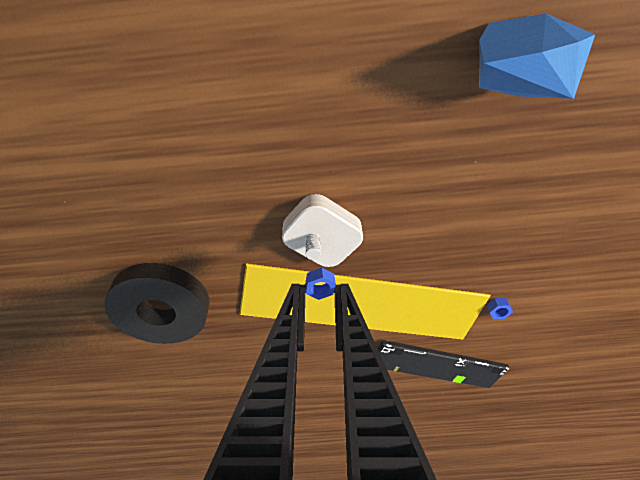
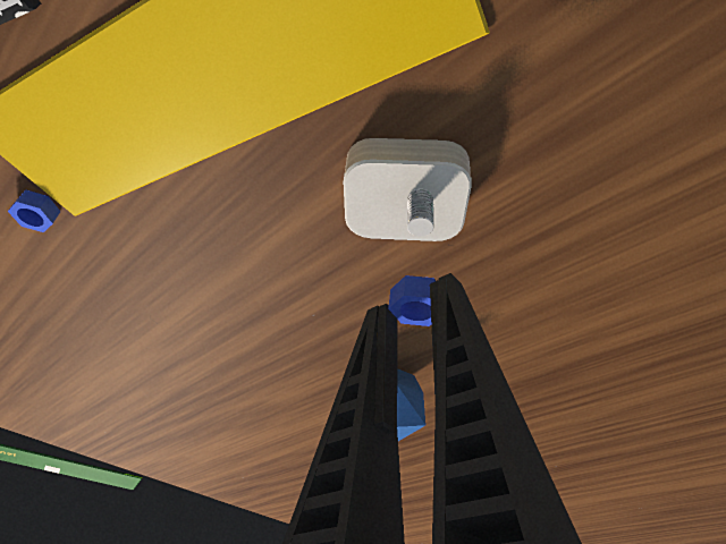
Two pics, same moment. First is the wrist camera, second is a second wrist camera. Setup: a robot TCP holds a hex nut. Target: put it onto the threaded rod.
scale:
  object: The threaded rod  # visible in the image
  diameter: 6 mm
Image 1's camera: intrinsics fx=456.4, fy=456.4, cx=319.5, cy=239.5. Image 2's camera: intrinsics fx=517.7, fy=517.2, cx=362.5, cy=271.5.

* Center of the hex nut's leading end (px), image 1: (319, 278)
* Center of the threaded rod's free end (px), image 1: (313, 254)
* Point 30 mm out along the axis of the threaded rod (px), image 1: (314, 315)
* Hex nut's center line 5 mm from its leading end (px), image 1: (320, 288)
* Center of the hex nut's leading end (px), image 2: (418, 290)
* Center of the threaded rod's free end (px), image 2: (420, 227)
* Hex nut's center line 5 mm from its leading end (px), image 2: (416, 311)
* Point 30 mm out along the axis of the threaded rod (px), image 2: (420, 345)
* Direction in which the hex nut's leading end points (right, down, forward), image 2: [0.13, -0.77, 0.62]
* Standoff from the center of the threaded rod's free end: 0.015 m
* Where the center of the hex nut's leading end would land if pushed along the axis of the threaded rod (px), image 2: (418, 236)
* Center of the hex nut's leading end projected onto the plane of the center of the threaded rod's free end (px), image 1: (318, 250)
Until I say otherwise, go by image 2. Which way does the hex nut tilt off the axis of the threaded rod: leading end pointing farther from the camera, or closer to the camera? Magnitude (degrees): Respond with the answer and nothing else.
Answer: 1.8 degrees closer
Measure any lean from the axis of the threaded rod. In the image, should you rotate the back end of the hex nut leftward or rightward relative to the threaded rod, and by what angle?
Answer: Rightward, 3.3°
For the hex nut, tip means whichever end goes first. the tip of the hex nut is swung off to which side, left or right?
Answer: right
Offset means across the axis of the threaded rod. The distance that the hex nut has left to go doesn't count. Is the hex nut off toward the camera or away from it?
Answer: away
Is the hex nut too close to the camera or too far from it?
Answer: Too far
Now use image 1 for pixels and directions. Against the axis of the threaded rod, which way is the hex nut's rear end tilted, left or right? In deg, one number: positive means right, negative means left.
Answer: 3.8
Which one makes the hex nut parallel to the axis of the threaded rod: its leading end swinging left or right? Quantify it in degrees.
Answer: 3.8 degrees right
